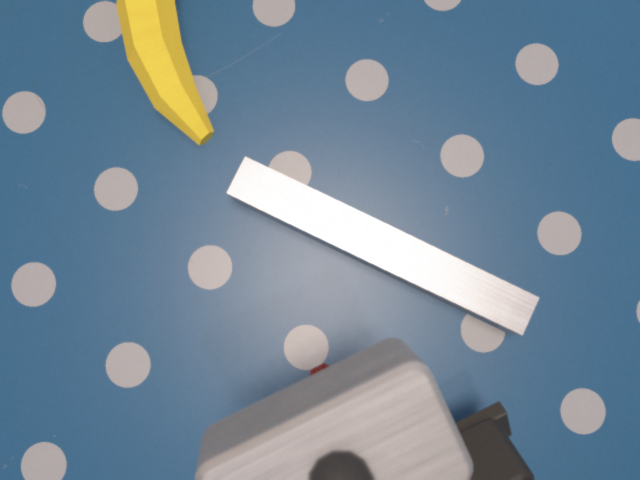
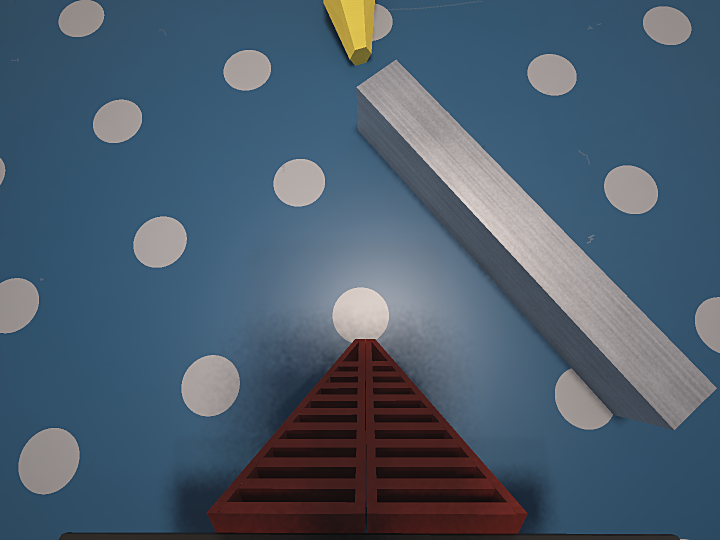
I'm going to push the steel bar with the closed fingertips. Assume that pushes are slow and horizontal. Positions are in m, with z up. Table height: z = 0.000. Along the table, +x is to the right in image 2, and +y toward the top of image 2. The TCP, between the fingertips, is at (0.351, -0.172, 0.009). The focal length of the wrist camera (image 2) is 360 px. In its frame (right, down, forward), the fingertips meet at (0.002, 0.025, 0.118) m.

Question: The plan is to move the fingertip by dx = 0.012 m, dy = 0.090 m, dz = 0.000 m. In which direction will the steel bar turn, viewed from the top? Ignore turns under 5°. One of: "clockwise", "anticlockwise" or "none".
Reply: clockwise

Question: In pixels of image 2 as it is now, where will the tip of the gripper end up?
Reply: (395, 107)

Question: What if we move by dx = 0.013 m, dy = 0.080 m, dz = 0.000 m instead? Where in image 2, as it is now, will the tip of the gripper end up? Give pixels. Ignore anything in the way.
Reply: (399, 131)
